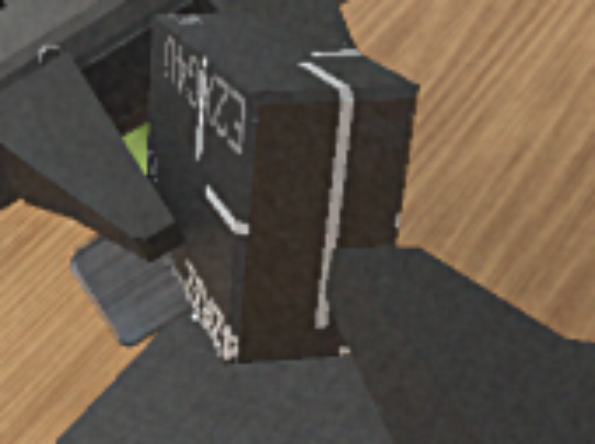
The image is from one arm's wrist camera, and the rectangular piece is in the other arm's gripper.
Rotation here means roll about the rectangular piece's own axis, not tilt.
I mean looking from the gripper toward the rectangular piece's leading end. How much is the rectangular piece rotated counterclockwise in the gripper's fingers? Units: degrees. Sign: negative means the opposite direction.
+31

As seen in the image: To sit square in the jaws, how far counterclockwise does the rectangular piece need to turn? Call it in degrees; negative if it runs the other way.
+31

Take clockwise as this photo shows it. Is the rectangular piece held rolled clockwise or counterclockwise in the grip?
Clockwise
